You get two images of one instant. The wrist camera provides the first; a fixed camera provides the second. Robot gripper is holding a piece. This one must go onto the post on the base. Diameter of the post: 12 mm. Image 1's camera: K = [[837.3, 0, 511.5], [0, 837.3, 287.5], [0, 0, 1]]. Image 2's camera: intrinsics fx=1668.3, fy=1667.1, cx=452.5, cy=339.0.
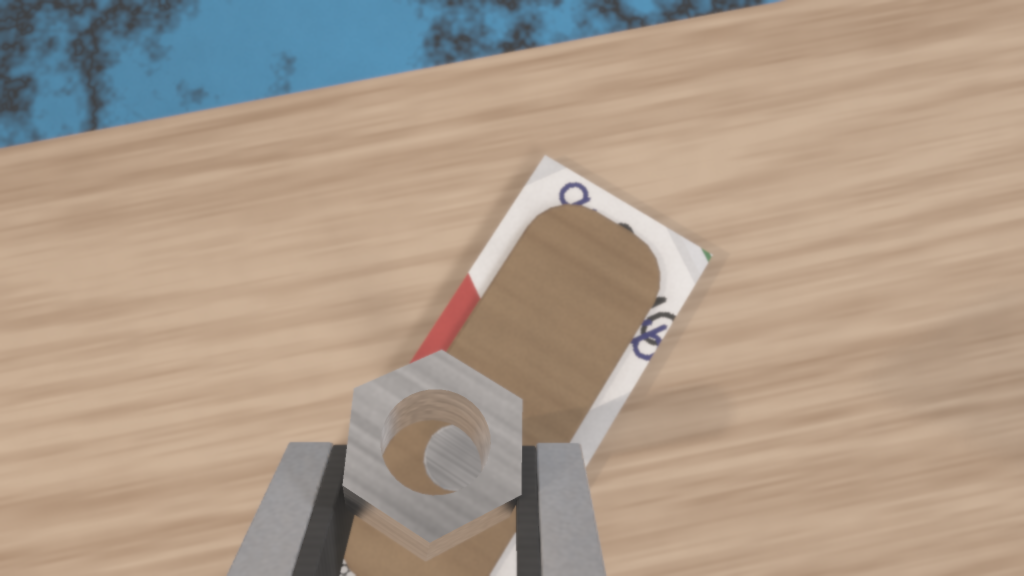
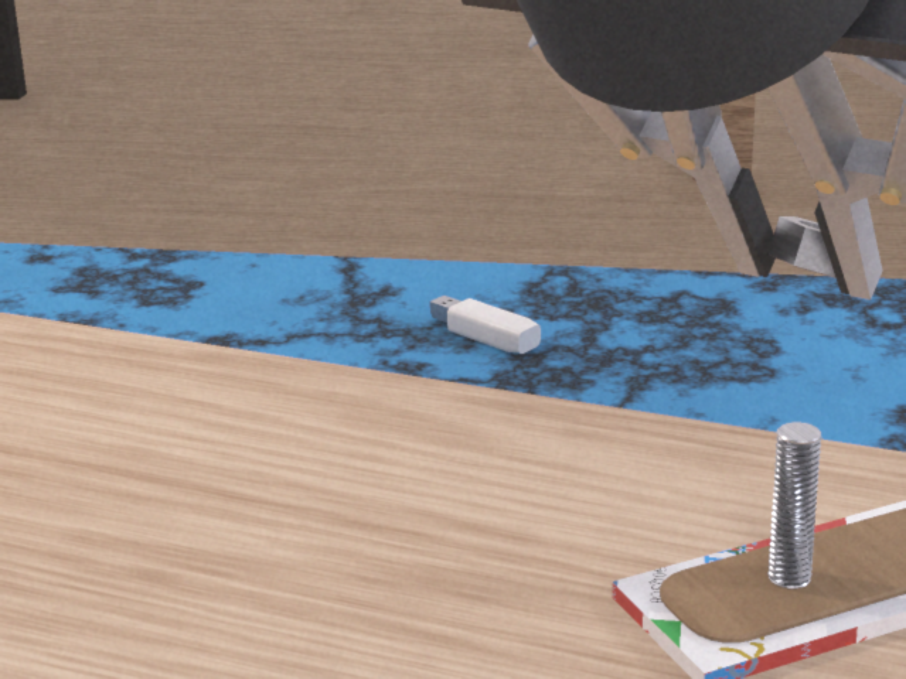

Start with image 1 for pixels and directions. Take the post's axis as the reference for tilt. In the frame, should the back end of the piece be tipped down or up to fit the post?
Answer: down
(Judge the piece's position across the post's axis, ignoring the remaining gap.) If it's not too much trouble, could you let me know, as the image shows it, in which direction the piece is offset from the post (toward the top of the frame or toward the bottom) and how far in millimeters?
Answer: Toward the bottom of the frame, 1 mm
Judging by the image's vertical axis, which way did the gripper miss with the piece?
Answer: Down
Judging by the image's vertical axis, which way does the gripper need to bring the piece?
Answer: Up
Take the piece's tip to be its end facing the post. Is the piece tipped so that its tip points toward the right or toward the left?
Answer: Its tip points toward the left.
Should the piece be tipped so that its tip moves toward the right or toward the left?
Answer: Its tip should move toward the right.
